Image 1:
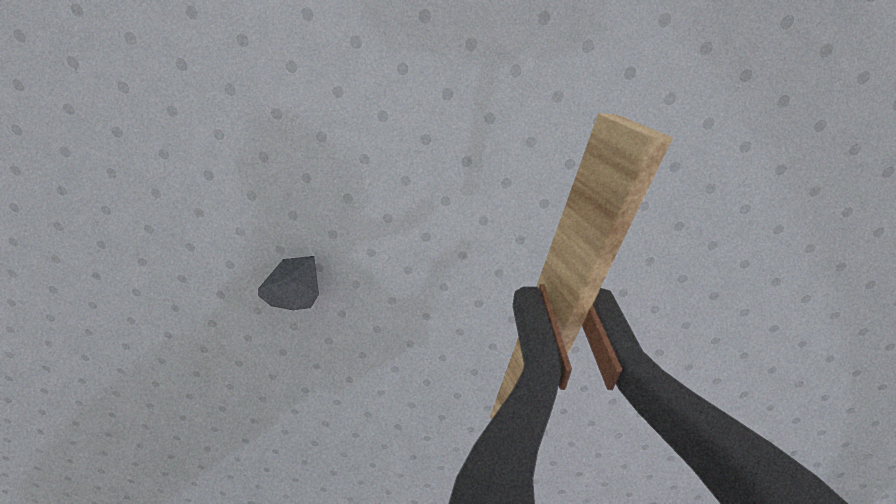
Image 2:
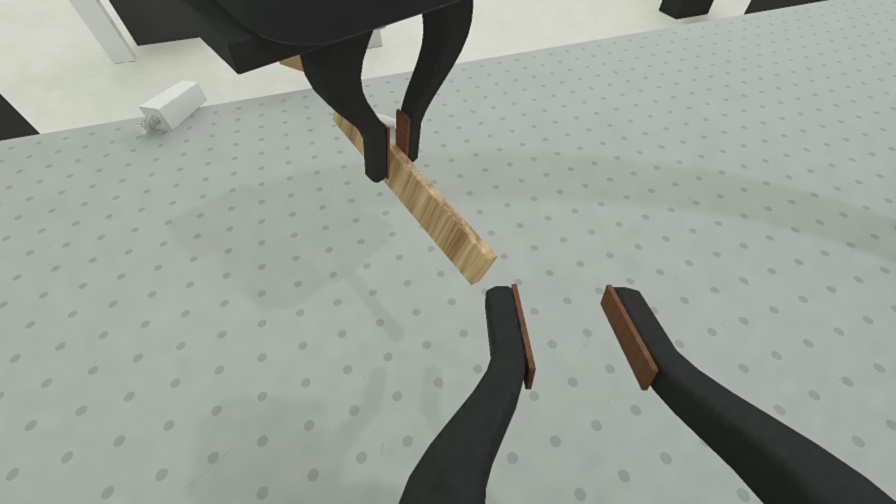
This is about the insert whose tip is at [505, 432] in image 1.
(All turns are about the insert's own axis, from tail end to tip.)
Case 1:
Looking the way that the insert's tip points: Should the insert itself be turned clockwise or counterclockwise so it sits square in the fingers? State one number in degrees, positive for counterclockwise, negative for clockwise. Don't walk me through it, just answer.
-20

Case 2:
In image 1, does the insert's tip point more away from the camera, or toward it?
away

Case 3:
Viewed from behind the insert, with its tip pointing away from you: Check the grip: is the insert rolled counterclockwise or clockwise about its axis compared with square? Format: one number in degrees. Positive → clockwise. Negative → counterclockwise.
-20
